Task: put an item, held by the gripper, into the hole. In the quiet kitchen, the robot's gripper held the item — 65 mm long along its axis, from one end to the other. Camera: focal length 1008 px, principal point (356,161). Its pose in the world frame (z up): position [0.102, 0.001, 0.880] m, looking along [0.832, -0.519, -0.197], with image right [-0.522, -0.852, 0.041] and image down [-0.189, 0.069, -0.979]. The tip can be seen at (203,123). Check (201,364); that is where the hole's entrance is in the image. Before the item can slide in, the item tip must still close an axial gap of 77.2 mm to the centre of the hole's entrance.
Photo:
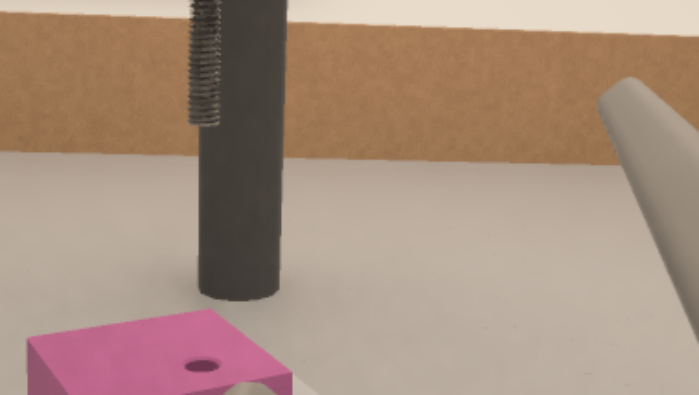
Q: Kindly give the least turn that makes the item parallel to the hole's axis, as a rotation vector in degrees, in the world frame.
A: [0, 0, 0]
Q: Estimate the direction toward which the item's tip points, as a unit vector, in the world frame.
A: [0.00, 0.00, -1.00]
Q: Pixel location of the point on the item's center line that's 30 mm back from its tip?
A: (204,23)
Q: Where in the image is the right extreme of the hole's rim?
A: (219,363)
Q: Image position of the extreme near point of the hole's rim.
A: (201,371)
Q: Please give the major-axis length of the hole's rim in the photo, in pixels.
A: 35 px
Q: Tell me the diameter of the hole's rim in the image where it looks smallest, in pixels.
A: 14 px
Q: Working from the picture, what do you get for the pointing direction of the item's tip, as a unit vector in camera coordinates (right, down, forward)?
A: [-0.04, 0.98, 0.20]
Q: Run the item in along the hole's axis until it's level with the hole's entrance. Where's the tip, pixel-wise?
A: (200,364)
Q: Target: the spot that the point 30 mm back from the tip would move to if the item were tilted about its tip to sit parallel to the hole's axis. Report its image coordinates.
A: (204,23)
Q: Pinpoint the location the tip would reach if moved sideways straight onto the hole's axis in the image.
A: (204,123)
